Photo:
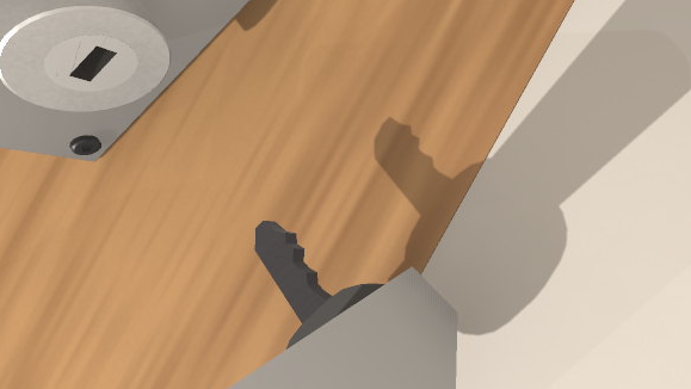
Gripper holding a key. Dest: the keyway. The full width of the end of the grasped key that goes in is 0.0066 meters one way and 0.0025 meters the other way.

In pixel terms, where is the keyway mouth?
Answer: (93, 64)
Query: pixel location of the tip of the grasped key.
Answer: (265, 224)
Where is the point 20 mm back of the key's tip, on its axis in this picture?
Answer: (325, 316)
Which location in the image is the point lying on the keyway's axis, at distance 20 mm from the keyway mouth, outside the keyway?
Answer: (143, 145)
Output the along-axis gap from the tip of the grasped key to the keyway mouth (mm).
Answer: 40.2 mm
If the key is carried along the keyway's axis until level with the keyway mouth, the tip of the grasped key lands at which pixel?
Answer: (160, 68)
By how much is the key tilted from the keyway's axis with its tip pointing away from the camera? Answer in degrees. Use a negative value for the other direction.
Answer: 1
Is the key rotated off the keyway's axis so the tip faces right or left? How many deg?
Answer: 0°
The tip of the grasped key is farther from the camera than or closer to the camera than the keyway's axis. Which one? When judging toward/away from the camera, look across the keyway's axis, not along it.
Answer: Farther
